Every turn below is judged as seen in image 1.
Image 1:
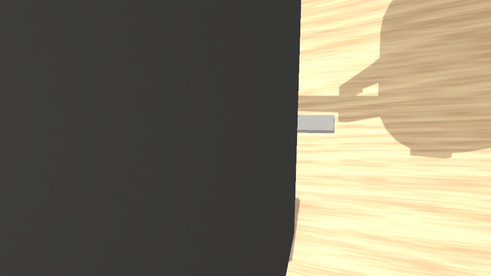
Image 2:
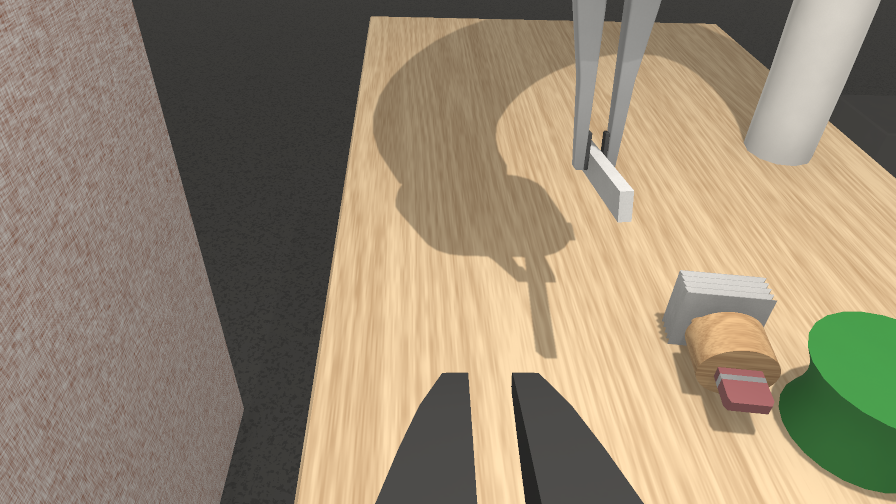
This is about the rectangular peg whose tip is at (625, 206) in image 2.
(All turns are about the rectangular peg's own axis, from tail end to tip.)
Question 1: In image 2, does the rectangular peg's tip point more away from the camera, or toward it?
Toward

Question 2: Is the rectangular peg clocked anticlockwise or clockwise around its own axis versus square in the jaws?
Clockwise

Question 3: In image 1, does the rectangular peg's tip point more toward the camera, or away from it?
Away

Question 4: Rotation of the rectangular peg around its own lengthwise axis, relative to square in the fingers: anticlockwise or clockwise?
Clockwise
